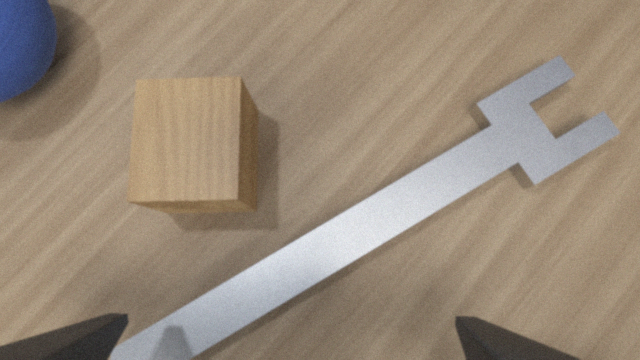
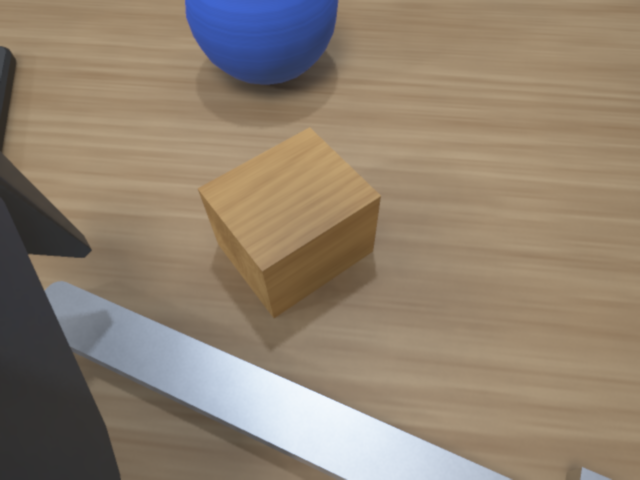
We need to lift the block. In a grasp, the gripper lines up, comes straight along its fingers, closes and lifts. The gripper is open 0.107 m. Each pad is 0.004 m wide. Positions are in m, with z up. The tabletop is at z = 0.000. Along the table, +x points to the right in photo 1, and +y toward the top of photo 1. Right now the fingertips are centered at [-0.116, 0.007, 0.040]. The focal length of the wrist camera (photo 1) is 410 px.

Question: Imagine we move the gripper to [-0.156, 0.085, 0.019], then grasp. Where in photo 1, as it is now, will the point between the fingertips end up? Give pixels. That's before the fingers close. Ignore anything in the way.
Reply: [203, 117]

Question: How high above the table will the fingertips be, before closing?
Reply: 0.019 m

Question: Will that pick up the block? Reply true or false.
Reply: true
